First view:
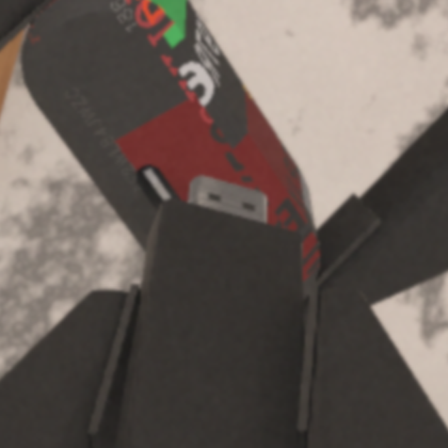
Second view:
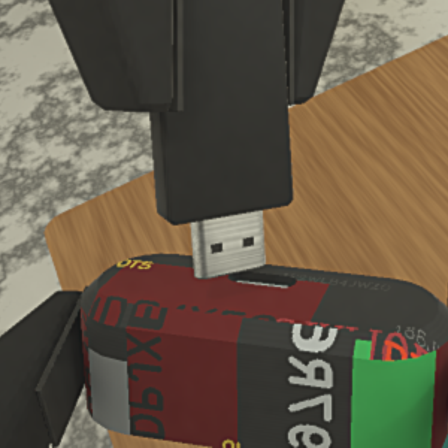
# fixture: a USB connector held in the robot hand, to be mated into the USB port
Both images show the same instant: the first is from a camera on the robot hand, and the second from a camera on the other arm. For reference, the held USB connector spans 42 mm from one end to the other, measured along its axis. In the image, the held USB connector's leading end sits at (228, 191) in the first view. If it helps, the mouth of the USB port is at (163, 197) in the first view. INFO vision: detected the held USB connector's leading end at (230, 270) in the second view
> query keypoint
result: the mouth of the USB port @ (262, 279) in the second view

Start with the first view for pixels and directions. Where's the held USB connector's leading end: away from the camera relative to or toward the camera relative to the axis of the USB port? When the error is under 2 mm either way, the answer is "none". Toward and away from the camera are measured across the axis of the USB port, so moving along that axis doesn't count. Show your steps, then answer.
The first view: leading end at (228, 191), USB port at (163, 197)
The second view: leading end at (230, 270), USB port at (262, 279)
Let g be the gap along the axis, d the offset away from the first view's camera, and s the offset to the right in the first view
s ≈ 6.9 mm
In the first view it looks -0.8 mm out along the axis: 0.47 g + 0.88 d - 0.05 s = -0.8
In the second view it looks 1.0 mm out along the axis: 0.89 g + 0.36 d - 0.29 s = 1.0
Solving: g = 4.6 mm, d = -3.0 mm
=> toward
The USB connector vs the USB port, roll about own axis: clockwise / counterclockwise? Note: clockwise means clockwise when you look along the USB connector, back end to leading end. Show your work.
Across its leading end, its midline runs from (191, 181) to (265, 201)
Matched to the USB port, that would run from (208, 164) to (248, 218)
So it's rolled about 40° counterclockwise
=> counterclockwise
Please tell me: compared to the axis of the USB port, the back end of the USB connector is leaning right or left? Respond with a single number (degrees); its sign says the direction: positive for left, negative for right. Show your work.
Leading end at (228, 191)
30 mm back along its center line: (214, 412)
If it were straight, that would be at (234, 366)
The difference has a component of 18.5 px left
At about 12.44 px/mm, that's 18.5 / 12.44 = 1.5 mm
Its back end leans asin(1.5 / 30) = 3° that way, so its leading end points right
=> 3
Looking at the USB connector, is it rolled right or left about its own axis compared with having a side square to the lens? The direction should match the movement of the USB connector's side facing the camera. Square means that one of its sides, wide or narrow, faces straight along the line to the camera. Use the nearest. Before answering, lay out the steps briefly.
Across its leading end, its midline runs from (191, 181) to (265, 201)
Square to the camera, that would run from (189, 190) to (267, 193)
So it's rolled about 16° right
=> right
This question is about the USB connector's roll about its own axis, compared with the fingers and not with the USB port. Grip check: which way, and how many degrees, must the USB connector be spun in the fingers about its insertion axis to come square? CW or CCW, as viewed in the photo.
CCW 23°
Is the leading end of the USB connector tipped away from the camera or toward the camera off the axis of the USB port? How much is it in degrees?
toward, 9°
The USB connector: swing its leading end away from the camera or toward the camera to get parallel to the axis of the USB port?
away
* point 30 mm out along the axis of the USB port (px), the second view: (261, 39)
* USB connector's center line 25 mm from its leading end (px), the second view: (216, 51)
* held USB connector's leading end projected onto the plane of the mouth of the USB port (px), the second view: (231, 307)
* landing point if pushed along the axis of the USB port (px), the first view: (228, 172)
